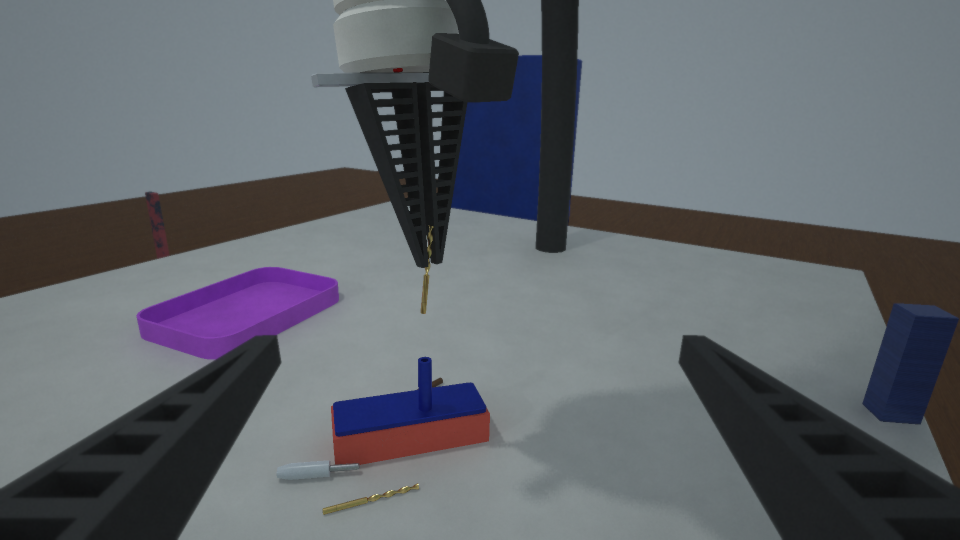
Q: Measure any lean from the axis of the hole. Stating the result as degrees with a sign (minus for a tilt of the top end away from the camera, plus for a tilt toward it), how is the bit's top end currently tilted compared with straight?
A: -5°

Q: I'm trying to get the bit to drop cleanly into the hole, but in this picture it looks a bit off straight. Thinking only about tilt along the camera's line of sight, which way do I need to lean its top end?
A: Toward the camera

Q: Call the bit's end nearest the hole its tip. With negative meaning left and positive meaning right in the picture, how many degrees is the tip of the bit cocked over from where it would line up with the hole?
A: -6°

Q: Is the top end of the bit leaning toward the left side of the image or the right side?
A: Right side

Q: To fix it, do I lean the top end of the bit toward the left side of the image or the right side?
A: Left side
